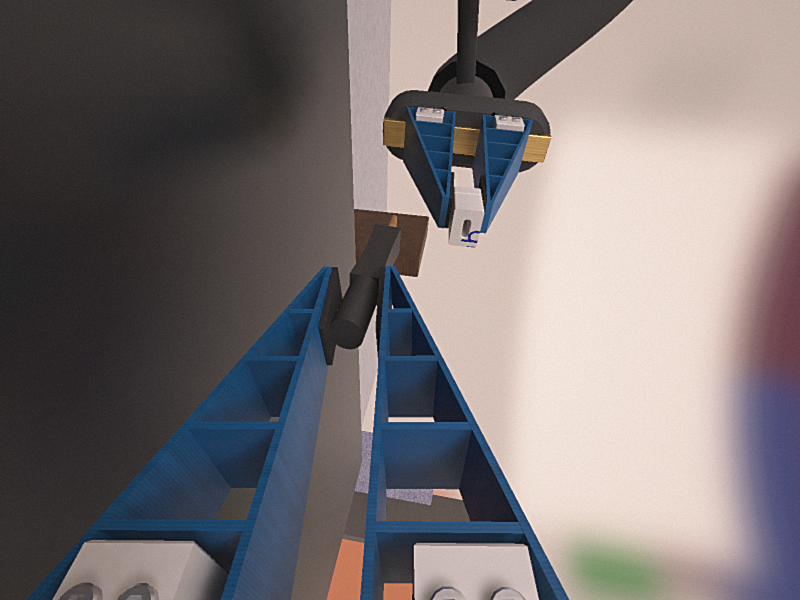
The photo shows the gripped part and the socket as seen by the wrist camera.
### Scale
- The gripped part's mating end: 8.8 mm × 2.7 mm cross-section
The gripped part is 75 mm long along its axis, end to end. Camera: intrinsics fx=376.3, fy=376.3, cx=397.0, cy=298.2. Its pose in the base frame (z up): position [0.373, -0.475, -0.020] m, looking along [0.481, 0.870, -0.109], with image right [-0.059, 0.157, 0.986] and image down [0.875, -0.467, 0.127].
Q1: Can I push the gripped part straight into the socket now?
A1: No. Tilt the gripped part's back end 6° right and 4° farther from the camera, pivoting on its tip. Shift the gripped part 33 mm right and 3 mm farther from the camera. Then slide it straight in.
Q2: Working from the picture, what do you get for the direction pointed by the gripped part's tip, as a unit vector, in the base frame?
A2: [-0.17, 0.98, 0.03]
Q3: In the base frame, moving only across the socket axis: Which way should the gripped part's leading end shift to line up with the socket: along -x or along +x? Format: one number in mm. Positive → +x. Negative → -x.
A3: 2
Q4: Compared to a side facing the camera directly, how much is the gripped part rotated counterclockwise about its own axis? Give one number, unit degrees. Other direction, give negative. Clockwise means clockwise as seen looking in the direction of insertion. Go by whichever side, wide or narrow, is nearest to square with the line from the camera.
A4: 18
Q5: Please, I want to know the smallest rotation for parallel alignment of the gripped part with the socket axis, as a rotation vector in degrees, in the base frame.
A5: [-6, -1, 3]
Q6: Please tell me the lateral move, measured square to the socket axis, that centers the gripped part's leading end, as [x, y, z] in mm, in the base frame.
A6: [1.6, 2.9, 33.2]
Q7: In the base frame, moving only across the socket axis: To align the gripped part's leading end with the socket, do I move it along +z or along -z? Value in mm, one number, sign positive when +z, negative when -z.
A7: 33
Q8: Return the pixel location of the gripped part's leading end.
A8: (393, 223)
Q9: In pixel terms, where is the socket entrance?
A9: (465, 228)
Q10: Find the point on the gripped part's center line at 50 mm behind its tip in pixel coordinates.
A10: (366, 287)
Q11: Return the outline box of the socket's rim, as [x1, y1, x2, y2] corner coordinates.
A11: [461, 220, 470, 237]
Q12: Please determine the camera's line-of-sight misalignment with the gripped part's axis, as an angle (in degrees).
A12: 29°
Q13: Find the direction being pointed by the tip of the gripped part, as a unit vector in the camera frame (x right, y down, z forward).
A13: [0.19, -0.61, 0.77]
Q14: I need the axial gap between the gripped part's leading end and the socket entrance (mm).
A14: 3 mm
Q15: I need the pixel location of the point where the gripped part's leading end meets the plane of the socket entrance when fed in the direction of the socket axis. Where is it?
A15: (394, 219)
